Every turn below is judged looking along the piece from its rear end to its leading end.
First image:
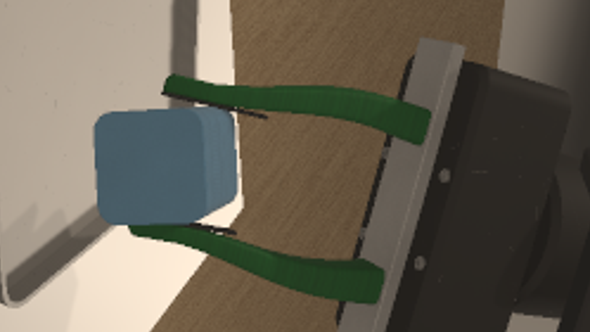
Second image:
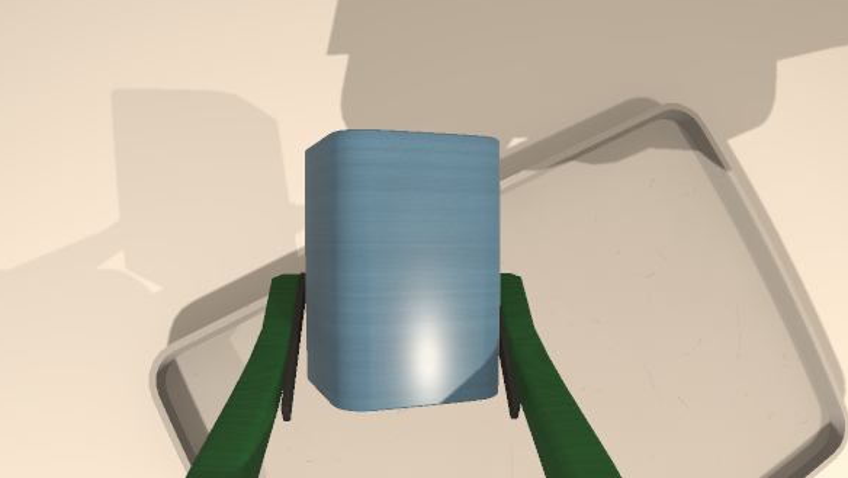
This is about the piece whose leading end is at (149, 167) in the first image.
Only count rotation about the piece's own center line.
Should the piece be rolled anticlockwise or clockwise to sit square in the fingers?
Anticlockwise

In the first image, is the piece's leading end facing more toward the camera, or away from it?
Toward

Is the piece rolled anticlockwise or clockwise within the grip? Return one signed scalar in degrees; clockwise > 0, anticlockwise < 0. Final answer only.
18
